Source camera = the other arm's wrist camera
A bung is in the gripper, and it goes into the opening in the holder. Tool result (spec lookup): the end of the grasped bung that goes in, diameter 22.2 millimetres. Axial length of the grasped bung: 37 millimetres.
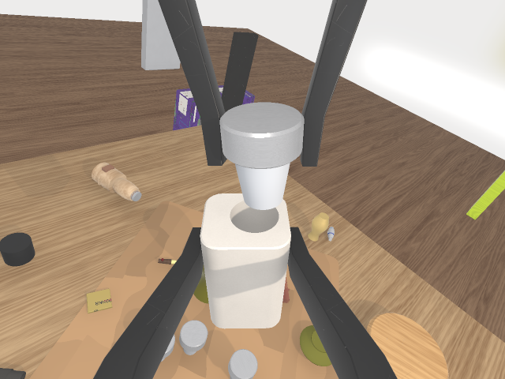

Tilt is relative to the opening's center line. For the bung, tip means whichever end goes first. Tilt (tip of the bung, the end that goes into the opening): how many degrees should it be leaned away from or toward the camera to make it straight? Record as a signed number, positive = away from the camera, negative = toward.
3°
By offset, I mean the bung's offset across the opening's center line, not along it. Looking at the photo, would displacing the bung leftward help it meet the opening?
Yes
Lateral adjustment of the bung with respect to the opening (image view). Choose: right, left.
Left
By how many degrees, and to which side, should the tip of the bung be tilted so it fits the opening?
3° to the left
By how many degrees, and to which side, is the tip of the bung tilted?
3° to the right
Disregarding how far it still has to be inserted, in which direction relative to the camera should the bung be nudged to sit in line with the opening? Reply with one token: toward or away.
away
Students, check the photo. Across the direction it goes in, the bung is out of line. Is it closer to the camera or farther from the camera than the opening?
Closer
